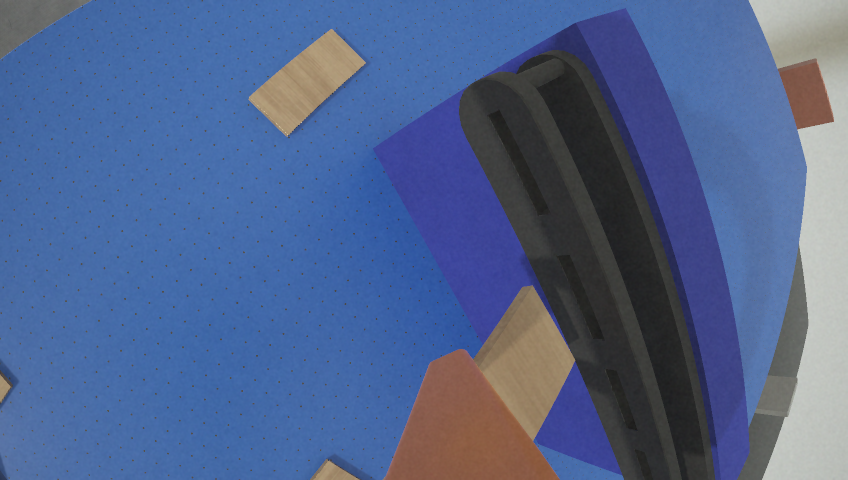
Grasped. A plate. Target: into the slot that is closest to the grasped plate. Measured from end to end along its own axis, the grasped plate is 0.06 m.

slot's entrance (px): [582, 299]
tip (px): [550, 325]
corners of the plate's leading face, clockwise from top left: [522, 286], [533, 284], [575, 359], [565, 359]
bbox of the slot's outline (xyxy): [557, 255, 604, 339]
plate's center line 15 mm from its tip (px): [525, 368]
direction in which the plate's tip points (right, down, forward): [0.56, -0.57, 0.60]
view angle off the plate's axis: 52 degrees
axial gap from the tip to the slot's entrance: 11 mm
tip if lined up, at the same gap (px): [558, 326]
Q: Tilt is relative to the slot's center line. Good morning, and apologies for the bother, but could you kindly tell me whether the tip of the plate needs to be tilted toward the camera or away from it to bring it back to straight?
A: Toward
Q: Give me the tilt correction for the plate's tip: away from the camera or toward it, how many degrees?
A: Toward the camera, 6°
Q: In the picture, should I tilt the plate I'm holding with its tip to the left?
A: No
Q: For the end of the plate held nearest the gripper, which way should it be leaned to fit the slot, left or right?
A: left
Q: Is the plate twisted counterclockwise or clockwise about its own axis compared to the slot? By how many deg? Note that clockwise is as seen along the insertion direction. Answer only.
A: 0 degrees
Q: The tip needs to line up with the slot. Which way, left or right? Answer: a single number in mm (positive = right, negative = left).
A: 2
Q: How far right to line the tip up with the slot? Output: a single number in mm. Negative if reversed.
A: 2
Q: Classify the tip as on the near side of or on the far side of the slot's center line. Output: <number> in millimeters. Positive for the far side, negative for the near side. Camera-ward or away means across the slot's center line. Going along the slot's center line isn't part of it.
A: 2
